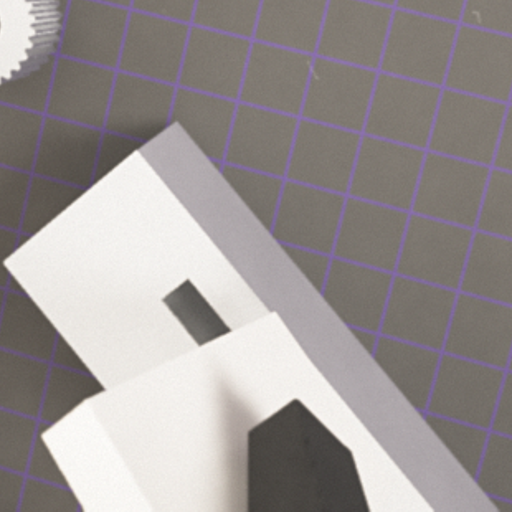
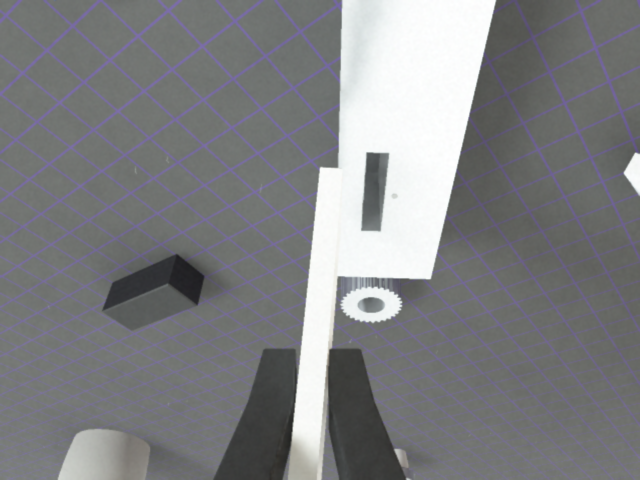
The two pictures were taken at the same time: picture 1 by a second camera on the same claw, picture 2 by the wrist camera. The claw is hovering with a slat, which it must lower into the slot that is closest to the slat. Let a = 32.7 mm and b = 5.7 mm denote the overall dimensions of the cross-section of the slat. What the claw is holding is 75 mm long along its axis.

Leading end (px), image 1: [319, 403]
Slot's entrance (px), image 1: [231, 358]
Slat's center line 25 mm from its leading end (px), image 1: [285, 439]
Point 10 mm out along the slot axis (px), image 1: [223, 382]
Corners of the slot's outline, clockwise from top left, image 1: [161, 299], [187, 278], [302, 418], [275, 438]
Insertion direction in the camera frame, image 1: [0.13, -0.07, 0.99]
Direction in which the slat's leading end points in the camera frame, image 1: [0.27, 0.18, 0.95]
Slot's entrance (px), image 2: [374, 195]
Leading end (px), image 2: [331, 200]
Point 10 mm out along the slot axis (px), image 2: [374, 218]
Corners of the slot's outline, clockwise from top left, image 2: [366, 152], [389, 153], [380, 231], [361, 231]
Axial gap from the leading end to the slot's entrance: 14.8 mm
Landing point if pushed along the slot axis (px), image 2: [333, 165]
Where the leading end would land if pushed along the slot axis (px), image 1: [324, 366]
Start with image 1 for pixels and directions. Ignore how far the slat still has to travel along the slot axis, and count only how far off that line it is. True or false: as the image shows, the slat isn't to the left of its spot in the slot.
True
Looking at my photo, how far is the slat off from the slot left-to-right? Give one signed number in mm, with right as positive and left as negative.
+17.0 mm
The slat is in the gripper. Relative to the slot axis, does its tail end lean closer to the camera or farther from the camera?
Closer
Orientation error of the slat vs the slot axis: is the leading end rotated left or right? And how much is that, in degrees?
11° right
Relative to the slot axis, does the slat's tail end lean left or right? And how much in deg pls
11° left
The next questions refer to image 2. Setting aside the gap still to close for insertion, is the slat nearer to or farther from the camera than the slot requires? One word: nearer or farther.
nearer
